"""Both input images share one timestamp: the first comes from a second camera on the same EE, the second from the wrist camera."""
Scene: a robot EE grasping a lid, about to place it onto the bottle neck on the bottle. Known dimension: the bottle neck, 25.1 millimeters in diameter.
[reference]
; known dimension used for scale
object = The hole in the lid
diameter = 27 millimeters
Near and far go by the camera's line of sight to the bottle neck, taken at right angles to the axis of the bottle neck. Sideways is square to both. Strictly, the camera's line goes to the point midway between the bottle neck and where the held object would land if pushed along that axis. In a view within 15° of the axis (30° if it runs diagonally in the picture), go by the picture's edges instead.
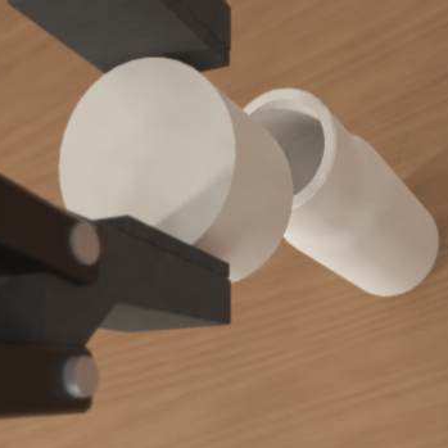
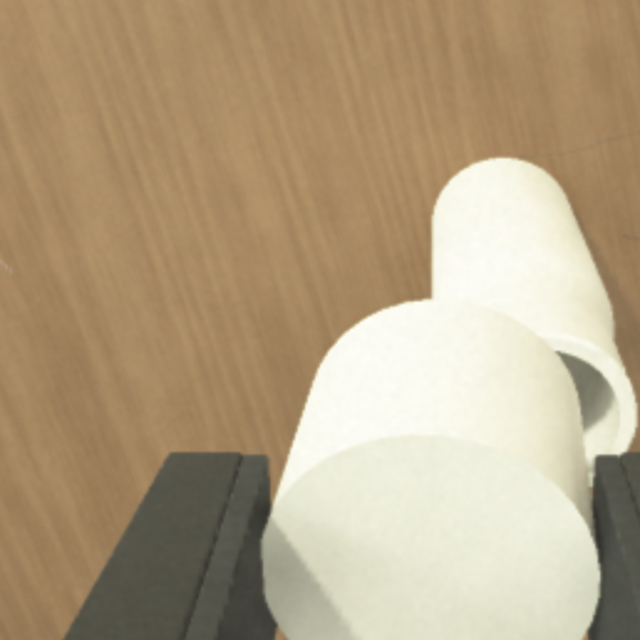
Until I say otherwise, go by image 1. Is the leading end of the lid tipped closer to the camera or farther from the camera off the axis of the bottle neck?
farther

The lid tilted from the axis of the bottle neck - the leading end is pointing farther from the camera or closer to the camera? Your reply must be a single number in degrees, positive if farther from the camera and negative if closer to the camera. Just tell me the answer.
5
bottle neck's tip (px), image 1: (276, 150)
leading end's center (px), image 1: (215, 201)
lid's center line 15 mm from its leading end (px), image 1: (177, 180)
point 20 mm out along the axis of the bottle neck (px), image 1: (230, 110)
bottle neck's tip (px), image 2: (541, 421)
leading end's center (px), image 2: (444, 419)
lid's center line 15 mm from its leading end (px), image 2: (436, 500)
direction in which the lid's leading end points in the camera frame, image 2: [0.07, -0.36, 0.93]
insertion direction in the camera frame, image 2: [0.00, -0.30, 0.95]
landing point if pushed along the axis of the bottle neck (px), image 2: (443, 371)
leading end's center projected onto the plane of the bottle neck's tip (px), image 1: (244, 219)

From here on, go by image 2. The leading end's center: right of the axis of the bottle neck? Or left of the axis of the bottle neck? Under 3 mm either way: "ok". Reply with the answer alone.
left

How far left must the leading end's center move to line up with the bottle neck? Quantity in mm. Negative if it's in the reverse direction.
-11.9
